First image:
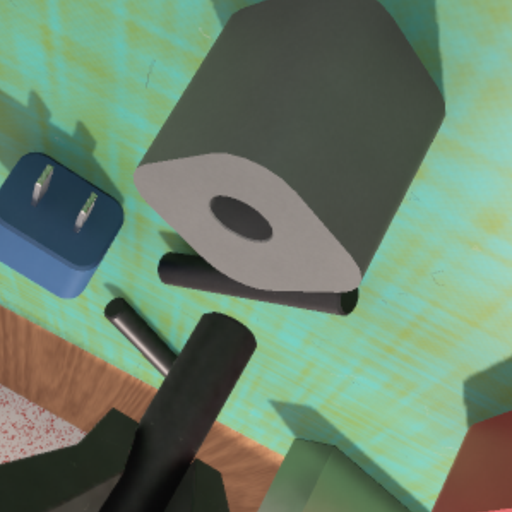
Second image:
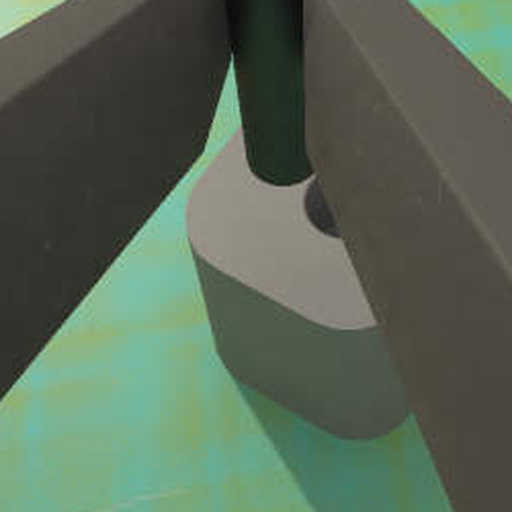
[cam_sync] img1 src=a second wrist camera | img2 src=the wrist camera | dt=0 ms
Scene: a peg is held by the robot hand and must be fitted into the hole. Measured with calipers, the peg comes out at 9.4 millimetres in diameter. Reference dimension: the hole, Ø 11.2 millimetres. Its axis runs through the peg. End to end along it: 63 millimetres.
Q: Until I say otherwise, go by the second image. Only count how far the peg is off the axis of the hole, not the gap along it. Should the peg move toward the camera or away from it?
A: away
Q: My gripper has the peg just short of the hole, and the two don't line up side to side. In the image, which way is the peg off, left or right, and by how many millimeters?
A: Left, 7.1 mm
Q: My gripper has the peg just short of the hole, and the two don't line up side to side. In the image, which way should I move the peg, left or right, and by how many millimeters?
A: Right, 7.1 mm
